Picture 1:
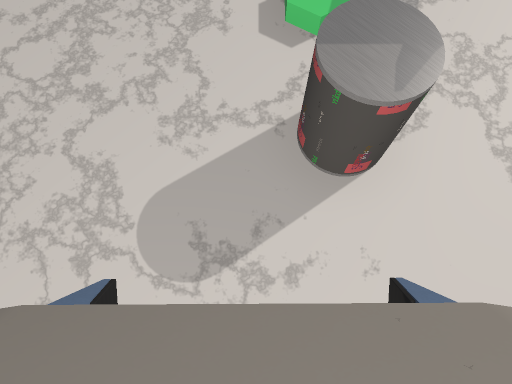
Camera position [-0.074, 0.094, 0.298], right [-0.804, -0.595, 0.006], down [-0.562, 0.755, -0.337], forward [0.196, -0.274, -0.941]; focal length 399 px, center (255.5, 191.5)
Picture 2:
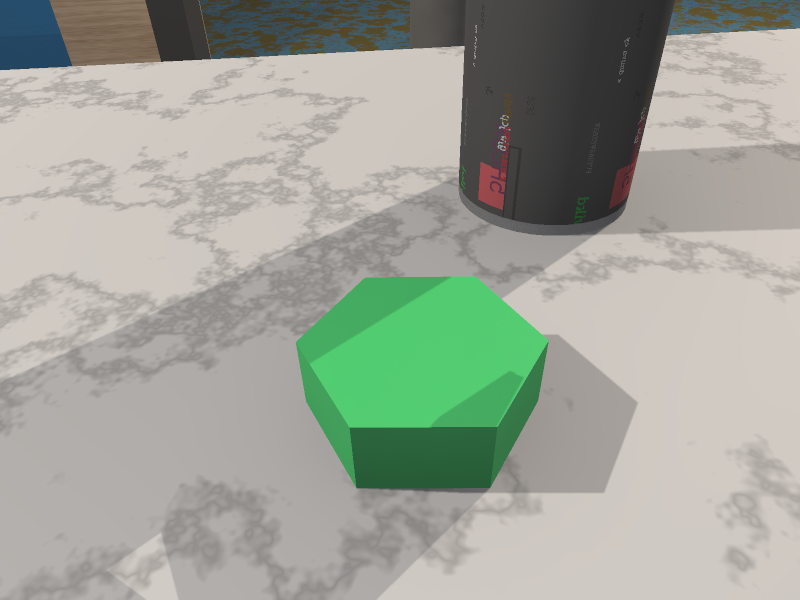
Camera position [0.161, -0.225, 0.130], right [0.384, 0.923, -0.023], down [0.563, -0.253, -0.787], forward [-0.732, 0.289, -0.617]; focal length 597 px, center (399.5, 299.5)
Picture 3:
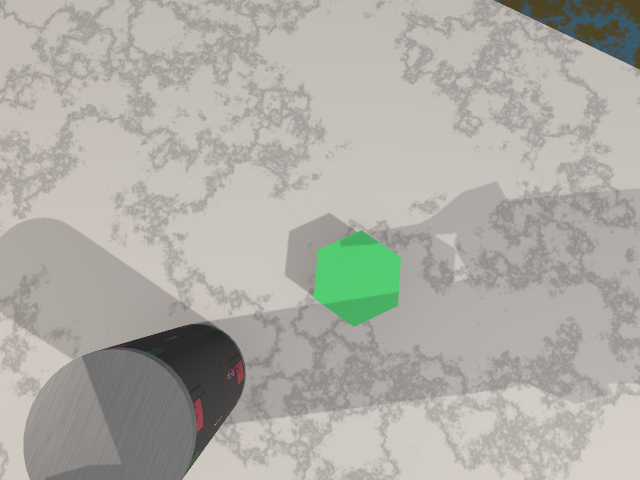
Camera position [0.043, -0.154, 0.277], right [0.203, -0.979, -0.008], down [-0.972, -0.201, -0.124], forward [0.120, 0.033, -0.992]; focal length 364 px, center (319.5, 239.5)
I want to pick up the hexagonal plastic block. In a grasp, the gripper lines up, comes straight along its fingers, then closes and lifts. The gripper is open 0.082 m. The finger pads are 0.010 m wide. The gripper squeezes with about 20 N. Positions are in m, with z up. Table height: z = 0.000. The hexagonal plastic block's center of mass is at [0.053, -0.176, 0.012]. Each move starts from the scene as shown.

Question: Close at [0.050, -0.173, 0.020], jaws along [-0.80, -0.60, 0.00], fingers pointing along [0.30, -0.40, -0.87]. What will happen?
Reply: It's held firmly, and lifts cleanly.

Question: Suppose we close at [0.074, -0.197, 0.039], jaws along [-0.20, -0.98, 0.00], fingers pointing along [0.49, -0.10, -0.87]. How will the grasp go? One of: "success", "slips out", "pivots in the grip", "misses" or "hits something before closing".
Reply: misses

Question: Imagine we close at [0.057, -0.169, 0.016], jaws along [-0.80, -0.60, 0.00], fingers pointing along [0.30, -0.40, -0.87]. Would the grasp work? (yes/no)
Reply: yes
